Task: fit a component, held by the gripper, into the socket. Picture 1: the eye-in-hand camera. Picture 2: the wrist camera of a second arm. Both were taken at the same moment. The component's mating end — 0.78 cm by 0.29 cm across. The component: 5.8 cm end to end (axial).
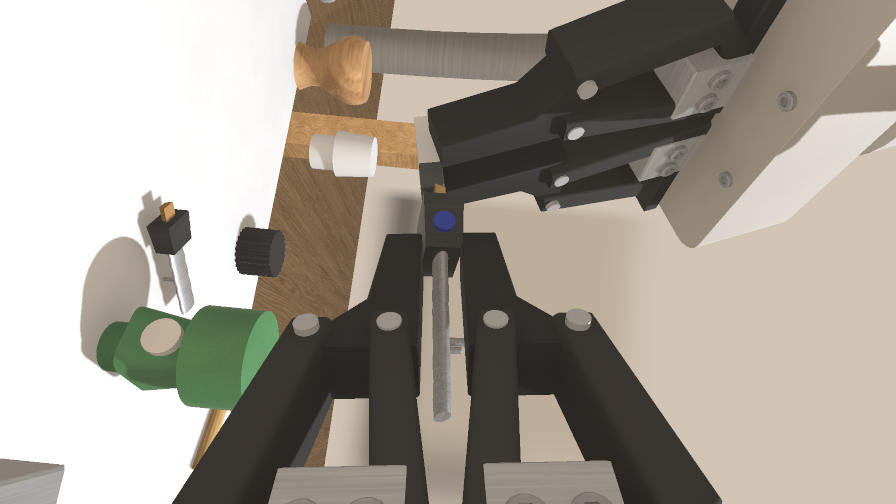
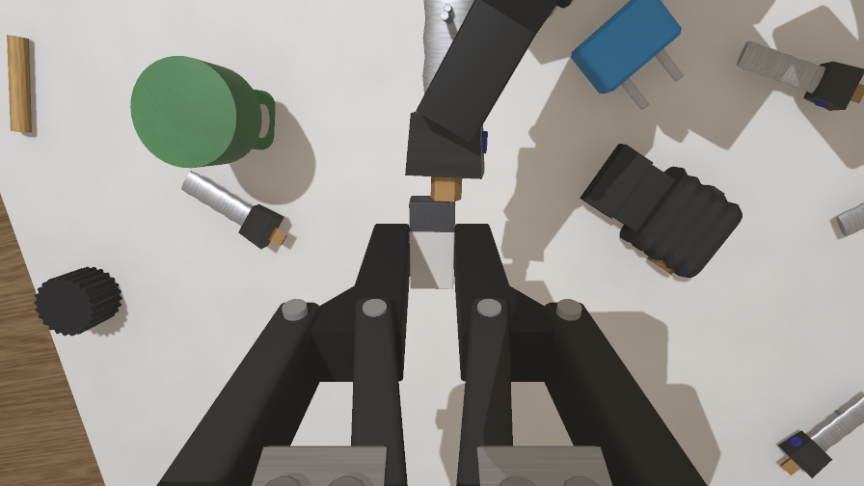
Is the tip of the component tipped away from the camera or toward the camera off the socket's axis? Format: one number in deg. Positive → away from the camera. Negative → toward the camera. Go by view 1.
+0.9
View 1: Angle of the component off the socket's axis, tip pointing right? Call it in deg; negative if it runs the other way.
+5.0
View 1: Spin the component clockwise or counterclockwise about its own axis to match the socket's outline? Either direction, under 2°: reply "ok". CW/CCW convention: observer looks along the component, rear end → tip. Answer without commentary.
Counterclockwise
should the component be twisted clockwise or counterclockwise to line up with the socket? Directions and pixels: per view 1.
counterclockwise
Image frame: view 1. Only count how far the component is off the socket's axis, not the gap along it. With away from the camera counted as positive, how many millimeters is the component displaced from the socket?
-3.1 mm
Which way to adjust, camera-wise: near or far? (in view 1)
Far.
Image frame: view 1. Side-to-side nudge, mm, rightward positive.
-1.7 mm
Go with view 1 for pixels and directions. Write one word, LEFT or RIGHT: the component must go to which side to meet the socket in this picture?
LEFT
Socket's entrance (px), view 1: [433, 198]
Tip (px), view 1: [438, 191]
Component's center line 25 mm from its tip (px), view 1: [440, 277]
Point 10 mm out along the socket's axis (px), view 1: [436, 230]
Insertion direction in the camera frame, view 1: [-0.11, -0.88, 0.46]
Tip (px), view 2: [445, 200]
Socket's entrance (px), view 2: [432, 199]
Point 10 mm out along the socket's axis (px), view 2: [432, 160]
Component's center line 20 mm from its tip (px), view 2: [447, 117]
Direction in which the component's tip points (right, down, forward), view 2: [-0.02, 0.95, 0.31]
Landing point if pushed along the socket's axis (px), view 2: [445, 201]
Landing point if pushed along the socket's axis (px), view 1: [438, 191]
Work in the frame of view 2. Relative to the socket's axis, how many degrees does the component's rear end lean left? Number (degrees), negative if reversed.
-0.7
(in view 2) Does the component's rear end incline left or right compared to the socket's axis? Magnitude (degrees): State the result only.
0.7° right
